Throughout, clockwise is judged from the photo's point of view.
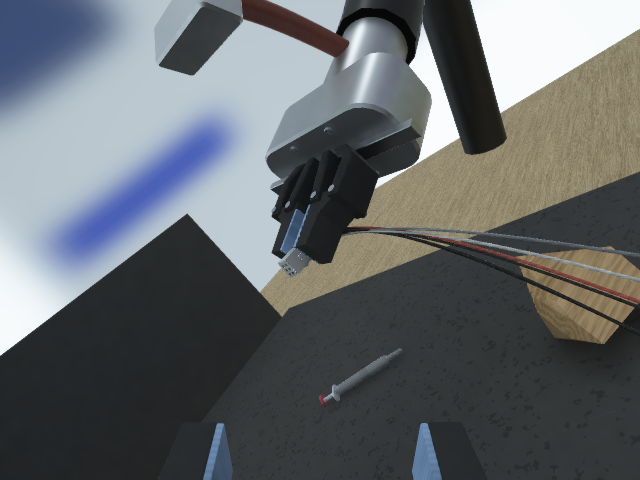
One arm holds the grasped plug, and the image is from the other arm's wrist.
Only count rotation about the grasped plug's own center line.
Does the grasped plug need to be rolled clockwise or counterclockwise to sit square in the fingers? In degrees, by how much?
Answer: 9° clockwise
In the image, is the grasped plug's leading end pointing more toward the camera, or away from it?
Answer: Toward
